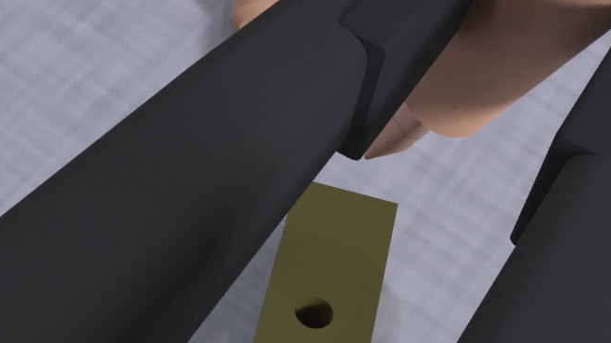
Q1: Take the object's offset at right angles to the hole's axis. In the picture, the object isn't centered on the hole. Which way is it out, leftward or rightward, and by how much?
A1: Rightward, 0.9 mm

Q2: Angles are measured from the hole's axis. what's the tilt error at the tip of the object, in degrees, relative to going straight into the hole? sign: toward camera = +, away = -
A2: -10°

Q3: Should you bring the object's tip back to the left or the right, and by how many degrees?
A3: The right, 19°

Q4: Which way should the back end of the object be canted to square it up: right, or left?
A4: It should be canted left.

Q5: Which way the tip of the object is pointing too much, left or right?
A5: It points too much to the left.

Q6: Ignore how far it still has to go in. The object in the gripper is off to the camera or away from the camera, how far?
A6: Away from the camera, 3.2 mm.

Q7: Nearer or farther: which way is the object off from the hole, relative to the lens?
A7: Farther

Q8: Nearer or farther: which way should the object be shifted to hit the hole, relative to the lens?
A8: Nearer
